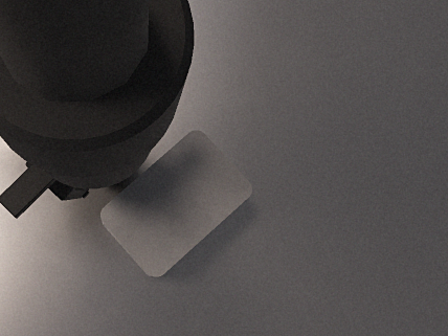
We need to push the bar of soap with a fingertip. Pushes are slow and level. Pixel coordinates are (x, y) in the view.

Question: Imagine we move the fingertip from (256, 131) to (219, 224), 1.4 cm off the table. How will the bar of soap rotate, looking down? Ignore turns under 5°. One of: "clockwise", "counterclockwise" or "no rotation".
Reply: clockwise

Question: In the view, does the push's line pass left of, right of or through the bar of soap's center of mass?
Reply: Right of it

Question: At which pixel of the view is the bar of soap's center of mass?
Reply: (174, 204)
